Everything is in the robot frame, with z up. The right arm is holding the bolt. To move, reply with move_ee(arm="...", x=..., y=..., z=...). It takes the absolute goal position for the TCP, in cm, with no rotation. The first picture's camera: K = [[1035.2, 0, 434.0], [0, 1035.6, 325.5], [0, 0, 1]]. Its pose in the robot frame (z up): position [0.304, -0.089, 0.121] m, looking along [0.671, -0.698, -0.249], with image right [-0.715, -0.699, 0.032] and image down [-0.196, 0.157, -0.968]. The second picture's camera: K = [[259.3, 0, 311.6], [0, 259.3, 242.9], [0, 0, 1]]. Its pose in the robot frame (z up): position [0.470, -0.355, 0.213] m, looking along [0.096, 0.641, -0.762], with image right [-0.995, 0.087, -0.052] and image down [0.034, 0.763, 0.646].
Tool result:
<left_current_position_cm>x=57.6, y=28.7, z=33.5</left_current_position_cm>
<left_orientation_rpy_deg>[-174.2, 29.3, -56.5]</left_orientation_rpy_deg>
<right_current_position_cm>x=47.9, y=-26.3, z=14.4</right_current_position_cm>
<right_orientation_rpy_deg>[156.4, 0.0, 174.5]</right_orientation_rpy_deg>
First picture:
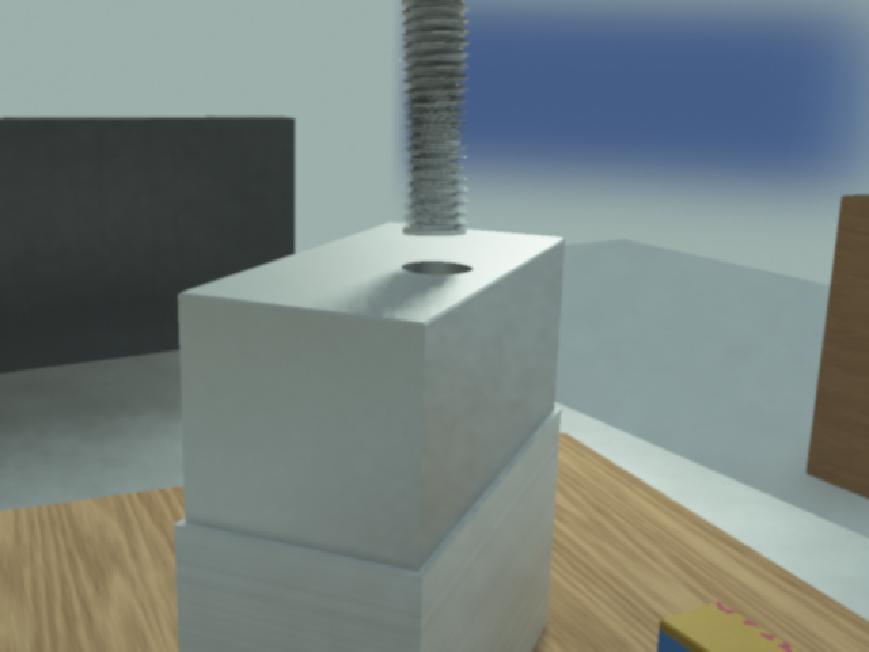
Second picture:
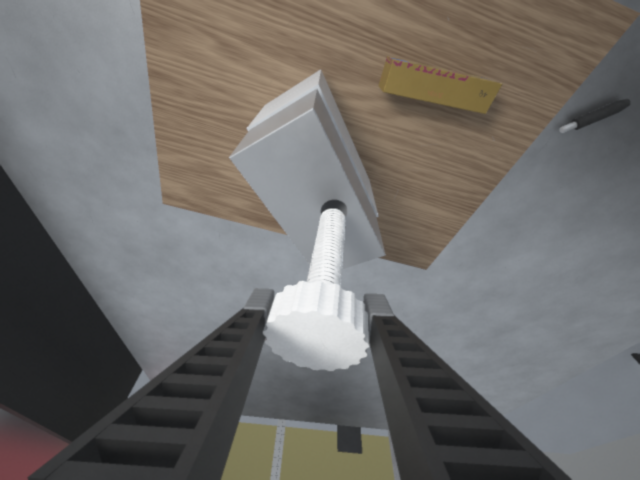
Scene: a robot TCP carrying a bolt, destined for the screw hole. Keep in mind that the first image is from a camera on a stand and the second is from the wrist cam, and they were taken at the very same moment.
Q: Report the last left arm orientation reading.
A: [-174.2, 29.3, -56.5]
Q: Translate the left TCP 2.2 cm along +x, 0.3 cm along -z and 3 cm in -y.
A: move_ee(arm="left", x=59.8, y=25.7, z=33.2)
